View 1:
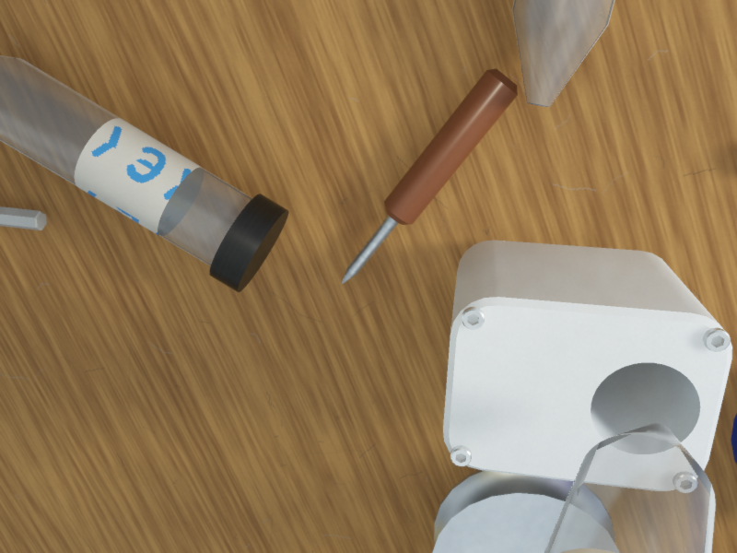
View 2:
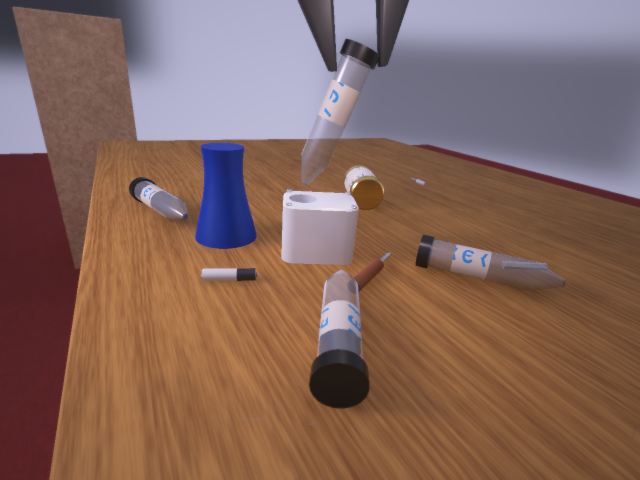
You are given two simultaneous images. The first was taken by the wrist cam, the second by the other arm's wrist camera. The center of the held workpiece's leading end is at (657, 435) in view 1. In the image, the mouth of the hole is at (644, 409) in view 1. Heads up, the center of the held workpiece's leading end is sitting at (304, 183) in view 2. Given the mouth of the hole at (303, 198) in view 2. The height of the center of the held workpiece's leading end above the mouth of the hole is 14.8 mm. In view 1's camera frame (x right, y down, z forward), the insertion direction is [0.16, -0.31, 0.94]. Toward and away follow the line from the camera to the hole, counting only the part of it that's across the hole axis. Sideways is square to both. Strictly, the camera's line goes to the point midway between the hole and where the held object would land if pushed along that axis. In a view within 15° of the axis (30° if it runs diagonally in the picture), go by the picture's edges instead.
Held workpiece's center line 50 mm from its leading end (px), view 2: (326, 132)
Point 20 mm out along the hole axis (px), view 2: (304, 177)
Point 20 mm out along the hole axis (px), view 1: (665, 454)
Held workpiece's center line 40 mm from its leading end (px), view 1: (631, 541)
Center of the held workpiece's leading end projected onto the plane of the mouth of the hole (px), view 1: (643, 404)
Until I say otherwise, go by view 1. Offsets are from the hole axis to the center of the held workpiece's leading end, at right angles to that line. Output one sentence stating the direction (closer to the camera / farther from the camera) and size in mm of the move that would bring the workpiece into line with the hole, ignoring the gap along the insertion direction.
Move it 1.6 mm farther from the camera.
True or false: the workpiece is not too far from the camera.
True
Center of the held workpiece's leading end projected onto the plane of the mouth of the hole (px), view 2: (303, 198)
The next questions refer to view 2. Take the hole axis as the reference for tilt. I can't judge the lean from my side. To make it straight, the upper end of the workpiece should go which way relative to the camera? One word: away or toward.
toward
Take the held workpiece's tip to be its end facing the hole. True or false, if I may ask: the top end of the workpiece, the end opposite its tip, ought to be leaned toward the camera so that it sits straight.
True
